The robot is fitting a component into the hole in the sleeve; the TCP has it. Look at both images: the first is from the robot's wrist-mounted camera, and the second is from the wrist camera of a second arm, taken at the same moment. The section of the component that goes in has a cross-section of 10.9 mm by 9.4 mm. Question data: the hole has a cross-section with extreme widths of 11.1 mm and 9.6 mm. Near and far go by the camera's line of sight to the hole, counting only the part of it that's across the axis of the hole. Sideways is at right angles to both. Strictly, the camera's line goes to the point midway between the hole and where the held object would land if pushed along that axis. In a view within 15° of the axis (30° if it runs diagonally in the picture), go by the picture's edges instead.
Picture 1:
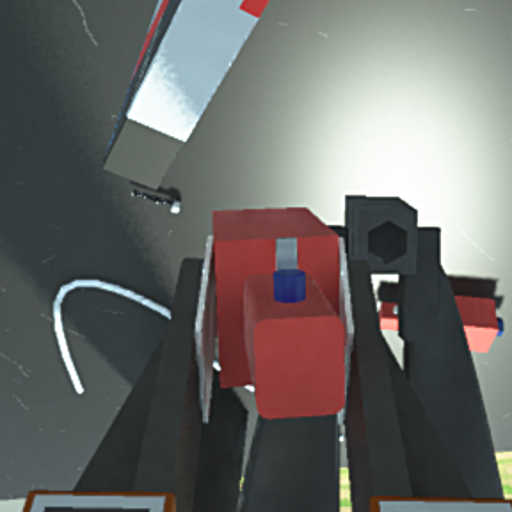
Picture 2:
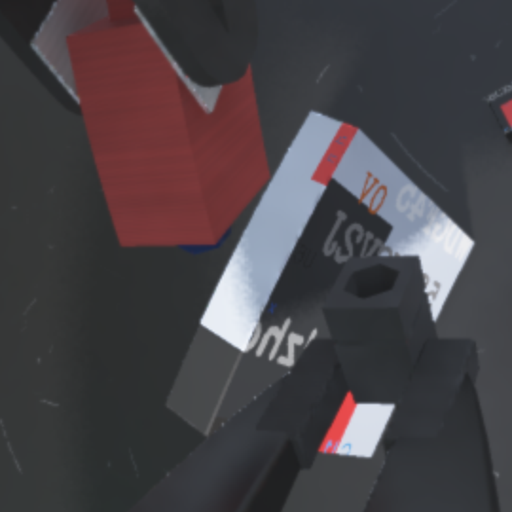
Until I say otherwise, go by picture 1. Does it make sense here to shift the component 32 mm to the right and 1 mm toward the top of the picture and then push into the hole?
No. Swing the component's back end 3 deg to the left and 3 deg toward the bottom of the picture, pivoting on its tip. Twist it 2 deg clockwise, as seen from its back end. Then make that move, and slide it straight in.
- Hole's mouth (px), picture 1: [387, 242]
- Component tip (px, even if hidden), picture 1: [258, 259]
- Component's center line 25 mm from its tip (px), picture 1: [268, 285]
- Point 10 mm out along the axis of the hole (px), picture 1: [396, 252]
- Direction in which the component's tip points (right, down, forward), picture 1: [-0.09, -0.14, 0.99]
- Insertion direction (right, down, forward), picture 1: [-0.04, -0.18, 0.98]
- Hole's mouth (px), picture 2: [371, 280]
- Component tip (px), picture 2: [205, 240]
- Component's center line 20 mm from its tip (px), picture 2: [180, 142]
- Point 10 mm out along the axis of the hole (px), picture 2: [359, 234]
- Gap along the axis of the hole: 11 mm
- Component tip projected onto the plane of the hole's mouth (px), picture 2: [223, 288]
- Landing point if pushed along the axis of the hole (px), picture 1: [257, 248]
